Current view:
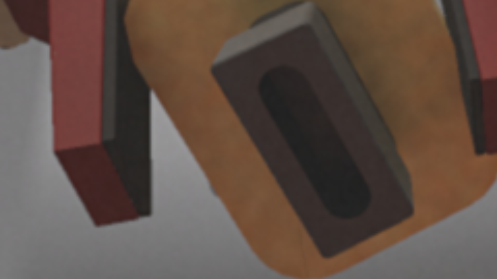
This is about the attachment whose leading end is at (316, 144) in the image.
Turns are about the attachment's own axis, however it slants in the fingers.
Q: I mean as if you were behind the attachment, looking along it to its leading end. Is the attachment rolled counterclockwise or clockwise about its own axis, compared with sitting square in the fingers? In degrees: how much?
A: 18° clockwise
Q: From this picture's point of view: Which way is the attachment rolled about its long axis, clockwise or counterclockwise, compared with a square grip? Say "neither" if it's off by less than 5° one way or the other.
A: counterclockwise
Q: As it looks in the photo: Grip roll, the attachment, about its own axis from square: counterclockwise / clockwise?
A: counterclockwise
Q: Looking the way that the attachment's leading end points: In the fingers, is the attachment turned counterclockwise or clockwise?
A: clockwise
